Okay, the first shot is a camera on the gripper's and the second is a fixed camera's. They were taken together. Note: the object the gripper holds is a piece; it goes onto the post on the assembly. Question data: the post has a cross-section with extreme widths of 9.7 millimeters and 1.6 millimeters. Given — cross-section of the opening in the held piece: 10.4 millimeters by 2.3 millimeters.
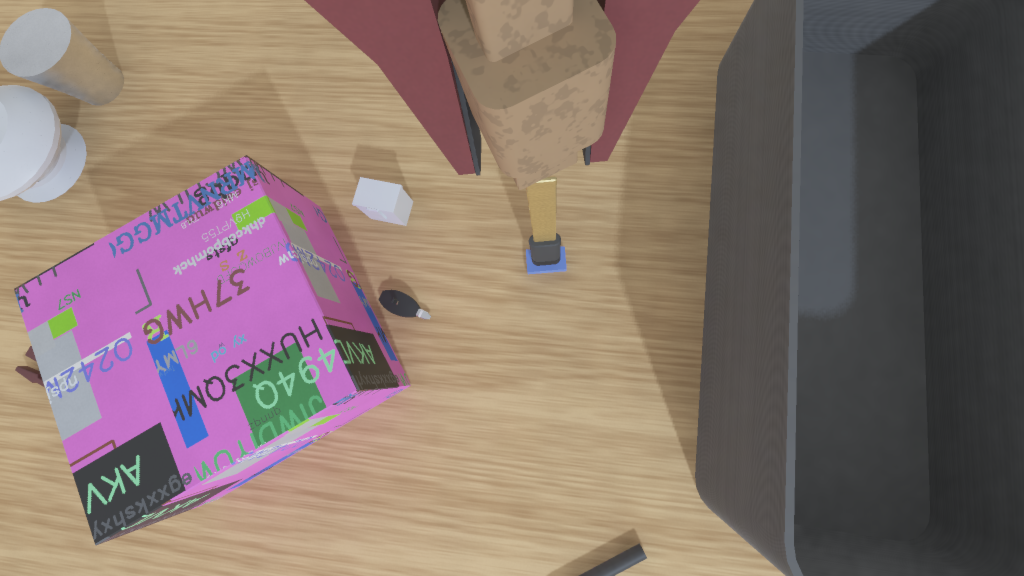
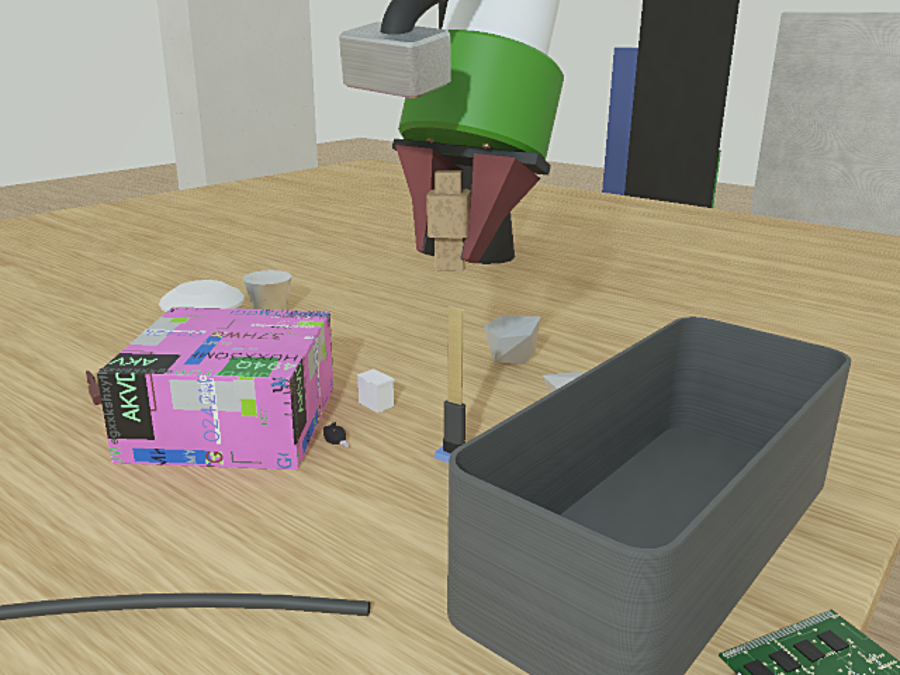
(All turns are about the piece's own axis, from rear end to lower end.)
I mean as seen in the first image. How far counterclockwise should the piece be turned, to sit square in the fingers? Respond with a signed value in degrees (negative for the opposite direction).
-21
